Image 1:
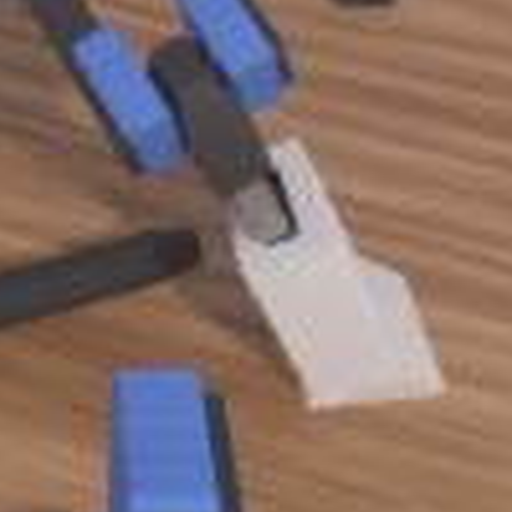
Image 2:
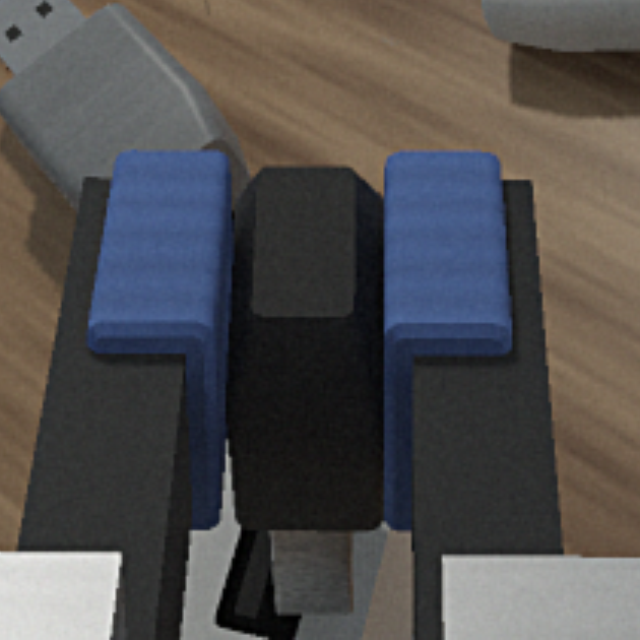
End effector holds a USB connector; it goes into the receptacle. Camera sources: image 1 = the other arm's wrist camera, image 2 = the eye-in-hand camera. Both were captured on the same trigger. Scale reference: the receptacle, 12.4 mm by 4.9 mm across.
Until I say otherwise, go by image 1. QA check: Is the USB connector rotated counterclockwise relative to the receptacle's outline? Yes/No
Yes

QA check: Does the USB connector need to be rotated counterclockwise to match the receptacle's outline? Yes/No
No

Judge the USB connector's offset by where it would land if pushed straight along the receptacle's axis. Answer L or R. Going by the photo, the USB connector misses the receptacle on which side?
L

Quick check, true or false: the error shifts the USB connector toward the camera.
True

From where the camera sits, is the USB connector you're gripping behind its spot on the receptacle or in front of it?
In front
